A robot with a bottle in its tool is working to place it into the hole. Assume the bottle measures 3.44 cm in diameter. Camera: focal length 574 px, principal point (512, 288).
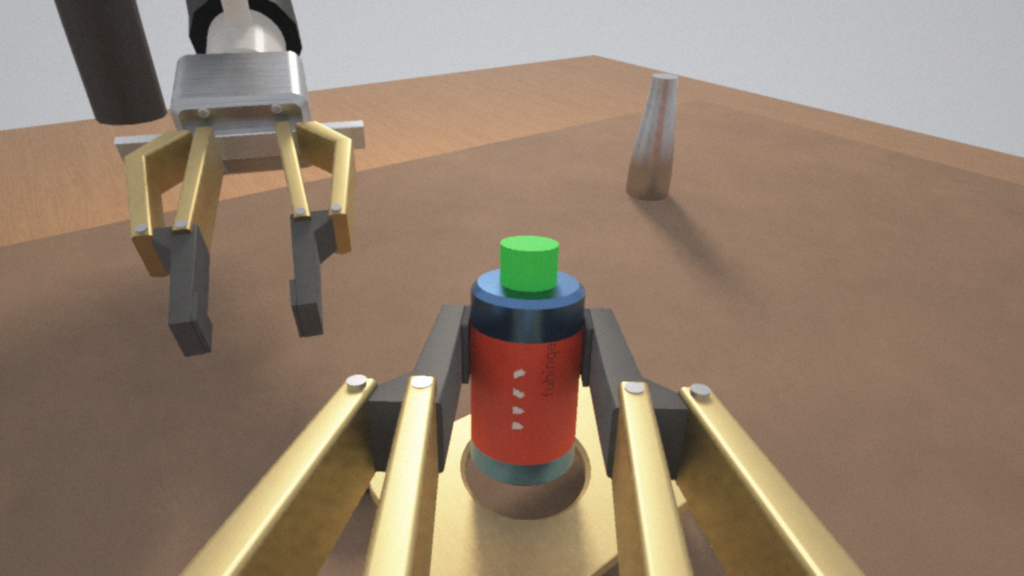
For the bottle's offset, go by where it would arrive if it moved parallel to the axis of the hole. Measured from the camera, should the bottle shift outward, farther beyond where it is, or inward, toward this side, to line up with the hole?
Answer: Outward
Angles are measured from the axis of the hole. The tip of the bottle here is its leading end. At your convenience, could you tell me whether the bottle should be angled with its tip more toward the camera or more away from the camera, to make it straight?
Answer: Away
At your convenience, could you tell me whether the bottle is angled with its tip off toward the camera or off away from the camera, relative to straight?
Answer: Toward
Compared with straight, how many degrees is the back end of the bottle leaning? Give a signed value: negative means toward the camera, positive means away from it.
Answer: +13°
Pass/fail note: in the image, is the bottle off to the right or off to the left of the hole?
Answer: Off to the left
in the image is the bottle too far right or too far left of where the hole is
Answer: too far left
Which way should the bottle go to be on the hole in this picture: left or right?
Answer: right
